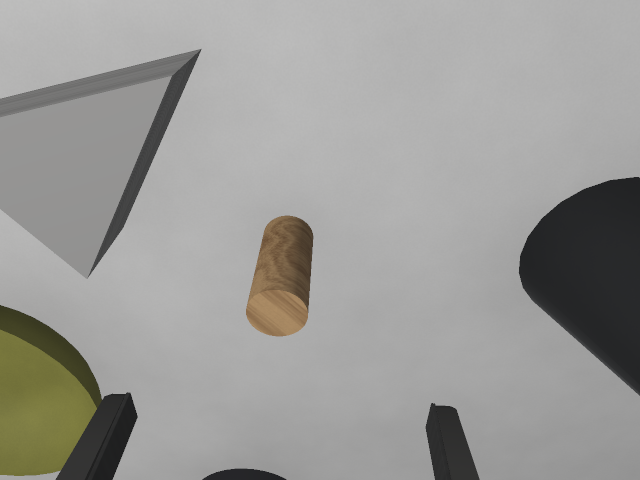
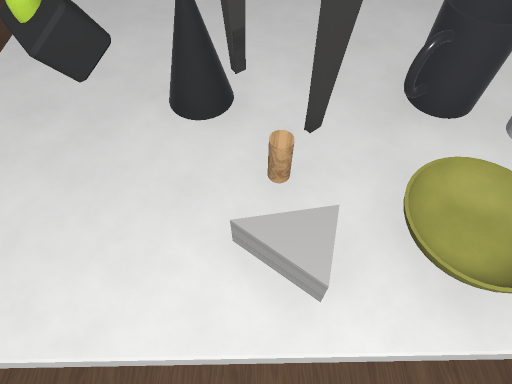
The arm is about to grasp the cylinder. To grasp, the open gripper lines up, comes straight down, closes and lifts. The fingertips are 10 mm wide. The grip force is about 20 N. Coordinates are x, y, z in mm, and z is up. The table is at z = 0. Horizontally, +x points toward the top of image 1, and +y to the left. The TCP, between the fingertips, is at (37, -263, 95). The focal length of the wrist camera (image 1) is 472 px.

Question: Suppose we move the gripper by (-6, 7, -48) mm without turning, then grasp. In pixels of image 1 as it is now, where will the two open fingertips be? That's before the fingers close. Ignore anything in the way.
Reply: (165, 301) and (383, 309)

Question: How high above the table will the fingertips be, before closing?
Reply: 47 mm

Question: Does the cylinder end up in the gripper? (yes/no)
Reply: yes

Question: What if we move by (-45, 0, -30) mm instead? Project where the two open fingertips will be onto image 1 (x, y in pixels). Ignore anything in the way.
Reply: (189, 415) and (399, 422)

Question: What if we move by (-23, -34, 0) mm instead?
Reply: (266, 457) and (535, 467)

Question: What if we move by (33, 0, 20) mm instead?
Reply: (61, 380) and (466, 395)
